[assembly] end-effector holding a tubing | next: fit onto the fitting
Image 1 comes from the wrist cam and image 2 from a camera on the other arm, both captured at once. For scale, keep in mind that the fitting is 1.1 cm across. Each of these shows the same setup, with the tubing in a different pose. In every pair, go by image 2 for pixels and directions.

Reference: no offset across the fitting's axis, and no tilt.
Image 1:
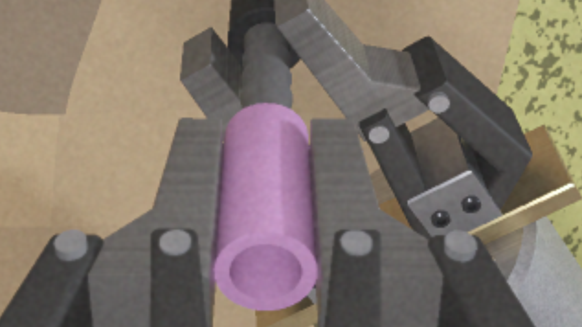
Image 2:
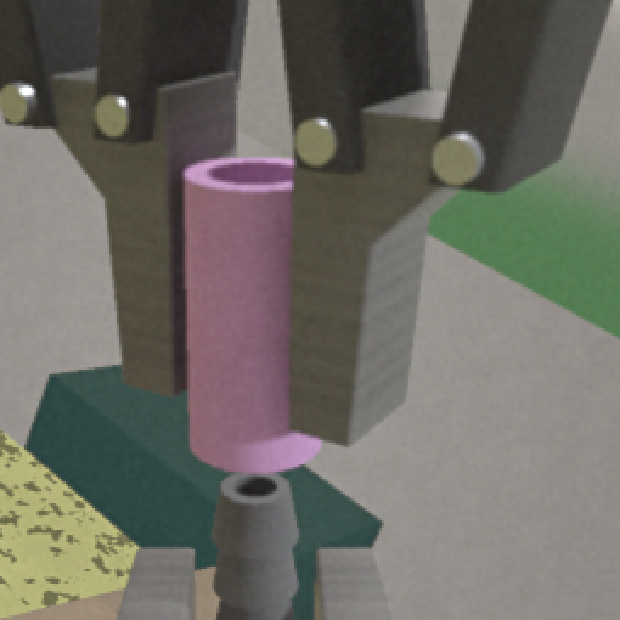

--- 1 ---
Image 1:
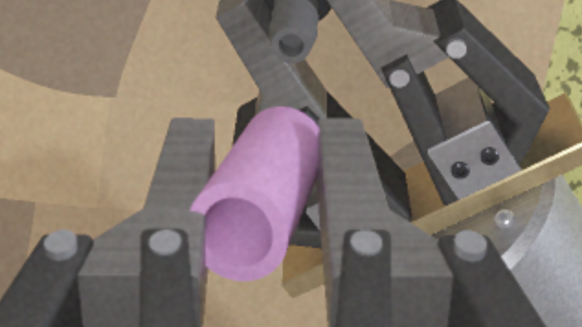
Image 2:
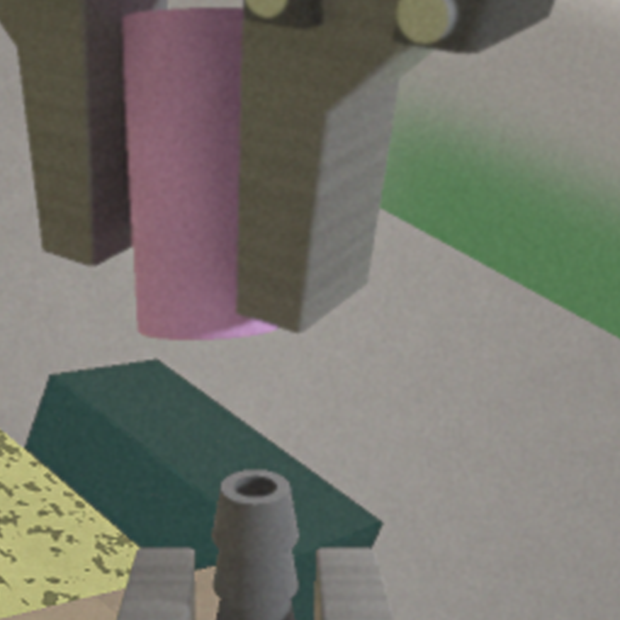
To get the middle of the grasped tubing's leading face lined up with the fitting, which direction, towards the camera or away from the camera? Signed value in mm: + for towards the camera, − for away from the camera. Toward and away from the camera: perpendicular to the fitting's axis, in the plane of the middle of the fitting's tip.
-8.2
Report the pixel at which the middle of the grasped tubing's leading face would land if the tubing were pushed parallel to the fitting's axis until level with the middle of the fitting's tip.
(212, 521)
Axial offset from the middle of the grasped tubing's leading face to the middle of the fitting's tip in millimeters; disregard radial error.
24.3 mm

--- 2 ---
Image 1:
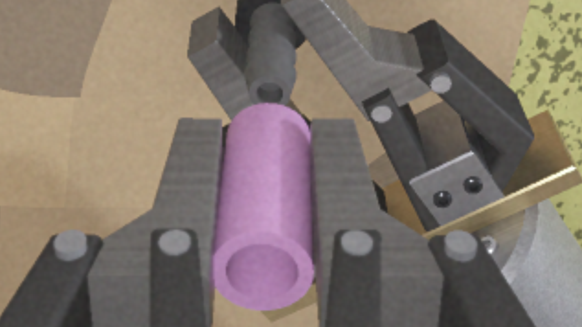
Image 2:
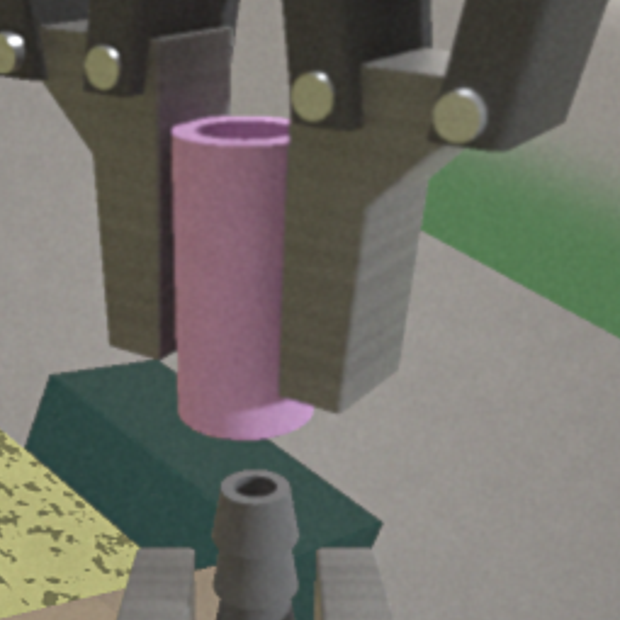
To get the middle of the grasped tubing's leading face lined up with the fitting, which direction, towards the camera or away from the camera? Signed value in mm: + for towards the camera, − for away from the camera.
-2.0
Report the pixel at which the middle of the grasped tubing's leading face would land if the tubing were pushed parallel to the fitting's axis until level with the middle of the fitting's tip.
(246, 494)
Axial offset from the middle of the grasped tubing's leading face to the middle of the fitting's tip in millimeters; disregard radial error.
11.4 mm

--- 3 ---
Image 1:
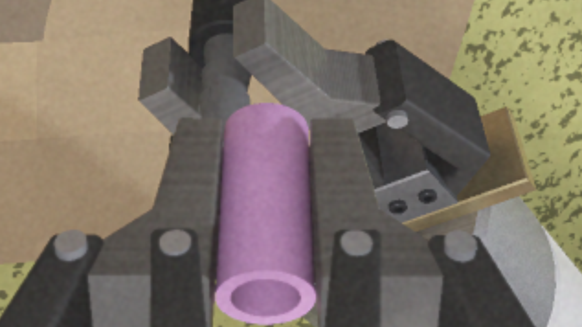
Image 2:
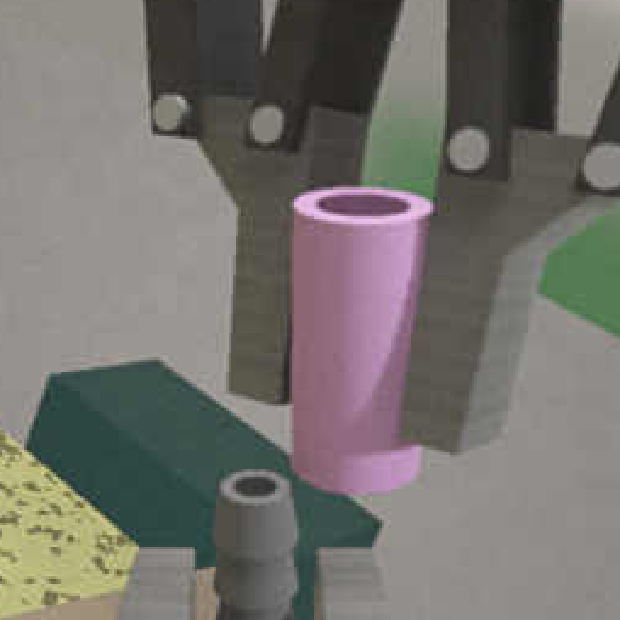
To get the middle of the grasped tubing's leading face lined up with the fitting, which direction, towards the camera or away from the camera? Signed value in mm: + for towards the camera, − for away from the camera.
3.8
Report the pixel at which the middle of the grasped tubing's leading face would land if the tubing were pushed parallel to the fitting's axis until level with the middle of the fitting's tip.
(354, 474)
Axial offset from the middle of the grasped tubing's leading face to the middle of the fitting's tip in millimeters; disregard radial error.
1.4 mm

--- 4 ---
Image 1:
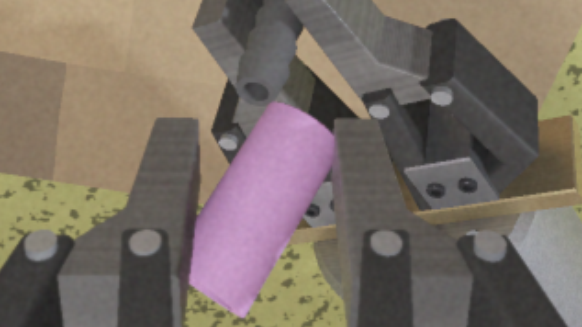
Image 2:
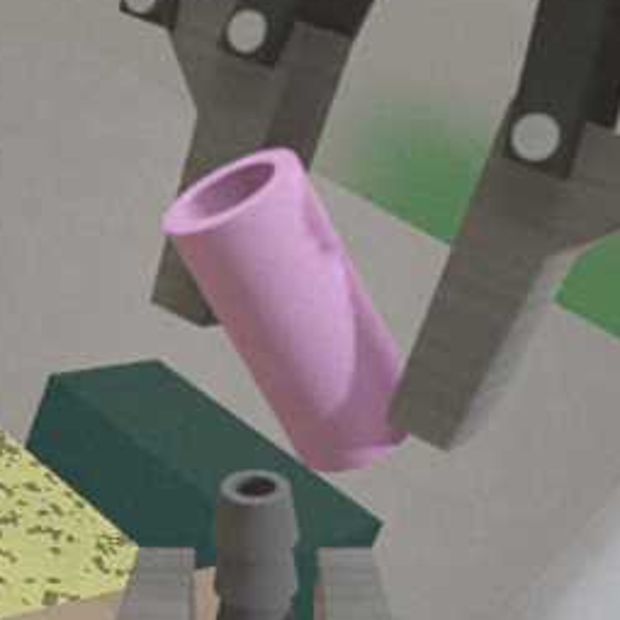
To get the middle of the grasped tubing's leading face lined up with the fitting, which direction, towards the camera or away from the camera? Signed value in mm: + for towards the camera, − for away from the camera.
-2.4
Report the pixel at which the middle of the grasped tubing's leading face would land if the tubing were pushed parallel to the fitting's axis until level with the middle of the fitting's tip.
(357, 498)
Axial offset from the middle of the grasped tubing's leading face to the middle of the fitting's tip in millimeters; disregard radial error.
9.6 mm

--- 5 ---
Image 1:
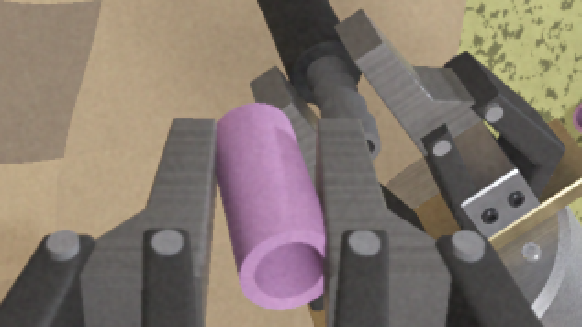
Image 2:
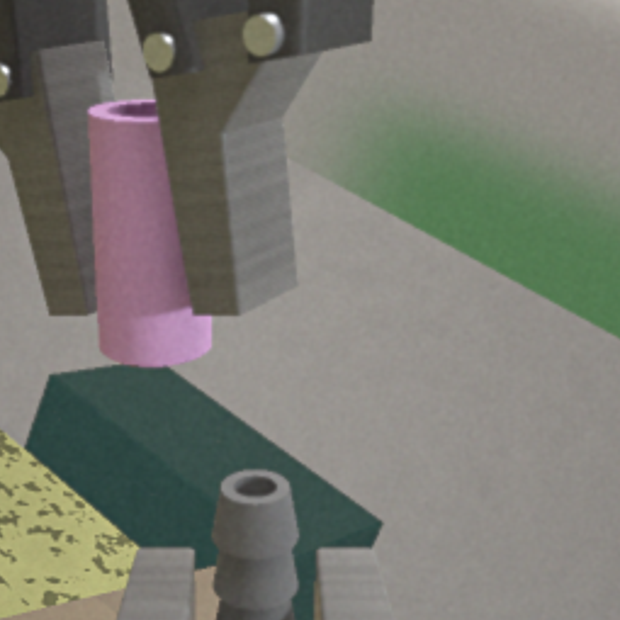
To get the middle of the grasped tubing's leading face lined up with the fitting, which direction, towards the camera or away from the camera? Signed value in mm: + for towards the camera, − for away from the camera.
26.0
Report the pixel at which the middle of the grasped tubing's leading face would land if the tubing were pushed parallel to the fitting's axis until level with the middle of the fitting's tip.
(157, 400)
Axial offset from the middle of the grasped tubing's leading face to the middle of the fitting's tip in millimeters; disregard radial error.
8.7 mm
